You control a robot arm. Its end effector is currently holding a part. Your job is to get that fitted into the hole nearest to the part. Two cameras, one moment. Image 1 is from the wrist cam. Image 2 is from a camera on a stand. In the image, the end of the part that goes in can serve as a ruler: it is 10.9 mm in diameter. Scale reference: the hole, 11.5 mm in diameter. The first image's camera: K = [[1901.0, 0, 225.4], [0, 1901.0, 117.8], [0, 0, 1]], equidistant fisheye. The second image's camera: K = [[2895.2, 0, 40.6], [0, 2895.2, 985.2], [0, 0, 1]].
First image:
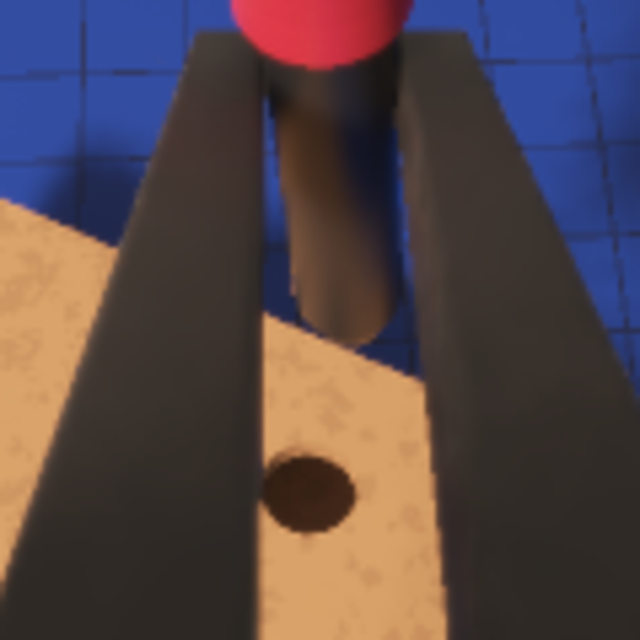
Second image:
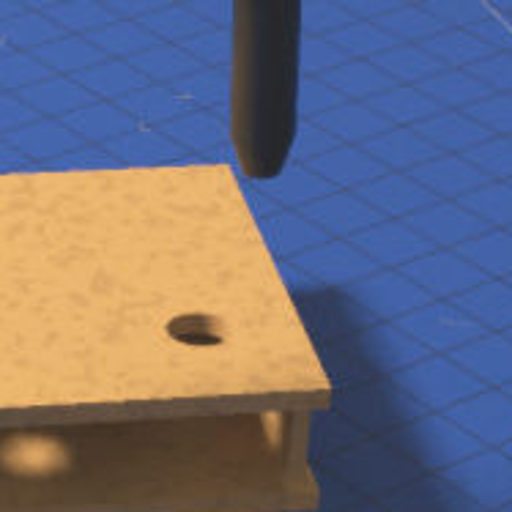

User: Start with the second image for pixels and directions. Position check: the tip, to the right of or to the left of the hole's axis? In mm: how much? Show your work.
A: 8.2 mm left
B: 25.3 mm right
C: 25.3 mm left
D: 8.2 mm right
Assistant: Tip at (261, 171), hole at (199, 329)
Gap along the axis ≈ 28.8 mm
Pushed straight in, it lands at (247, 327)
Its miss has a component of 47.8 px to the right
Scale that way ≈ 5.84 px/mm
Offset = 47.8 / 5.84 = 8.2 mm
So: D

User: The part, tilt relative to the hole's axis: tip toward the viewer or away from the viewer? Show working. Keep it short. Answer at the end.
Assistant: Tip at (261, 171)
20 mm back along its center line: (265, 51)
If it were straight, that would be at (271, 54)
The difference has a component of 2.7 px away from the viewer
At about 2.65 px/mm, that's 2.7 / 2.65 = 1.0 mm
Its top leans asin(1.0 / 20) = 3° that way, so its tip points toward the viewer
So: Toward

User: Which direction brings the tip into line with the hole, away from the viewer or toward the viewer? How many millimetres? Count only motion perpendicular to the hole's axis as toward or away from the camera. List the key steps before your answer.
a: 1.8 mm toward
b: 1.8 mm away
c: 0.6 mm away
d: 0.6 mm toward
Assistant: The second image: tip at (261, 171), hole at (199, 329)
The first image: tip at (351, 318), hole at (309, 488)
Let g be the gap along the axis, d the offset away from the second image's camera, and s the offset to the right in the second image
s ≈ 8.2 mm
In the second image it looks 26.0 mm out along the axis: 0.88 g + 0.48 d = 26.0
In the first image it looks 3.6 mm across the axis (right is positive): -0.79 d + 0.61 s = 3.6
Solving: g = 28.6 mm, d = 1.8 mm
So: a
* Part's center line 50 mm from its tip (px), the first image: (327, 43)
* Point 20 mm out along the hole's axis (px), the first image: (312, 418)
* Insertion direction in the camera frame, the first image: [0.02, 0.54, 0.84]
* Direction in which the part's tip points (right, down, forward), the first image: [0.09, 0.54, 0.84]
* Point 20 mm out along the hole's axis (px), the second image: (207, 221)
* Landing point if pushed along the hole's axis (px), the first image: (342, 429)

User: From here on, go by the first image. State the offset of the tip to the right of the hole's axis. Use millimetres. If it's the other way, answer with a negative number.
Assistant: +3.5
